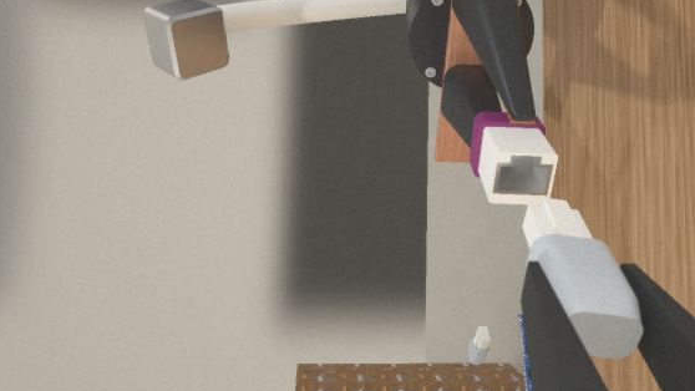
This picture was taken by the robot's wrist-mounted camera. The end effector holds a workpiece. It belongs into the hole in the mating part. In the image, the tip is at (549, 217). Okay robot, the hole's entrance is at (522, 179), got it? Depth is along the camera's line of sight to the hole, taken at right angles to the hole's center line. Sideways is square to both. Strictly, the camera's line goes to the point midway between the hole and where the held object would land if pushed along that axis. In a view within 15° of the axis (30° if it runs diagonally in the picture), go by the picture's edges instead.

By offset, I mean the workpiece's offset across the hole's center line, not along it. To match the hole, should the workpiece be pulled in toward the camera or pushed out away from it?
Pulled in
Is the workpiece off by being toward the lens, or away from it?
Away from the lens, 5.1 mm.
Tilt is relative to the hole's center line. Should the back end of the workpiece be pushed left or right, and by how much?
Right, 3°
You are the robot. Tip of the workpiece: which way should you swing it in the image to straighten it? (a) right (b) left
b
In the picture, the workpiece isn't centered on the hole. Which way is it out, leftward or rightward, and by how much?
Rightward, 1.6 mm
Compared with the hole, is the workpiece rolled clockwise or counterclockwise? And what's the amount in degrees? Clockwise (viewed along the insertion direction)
Clockwise, 4°
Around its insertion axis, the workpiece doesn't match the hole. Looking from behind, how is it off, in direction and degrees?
Clockwise by 4°
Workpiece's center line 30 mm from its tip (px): (588, 308)
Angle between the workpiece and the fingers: 5°
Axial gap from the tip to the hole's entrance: 0.0123 m
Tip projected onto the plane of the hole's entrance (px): (535, 191)
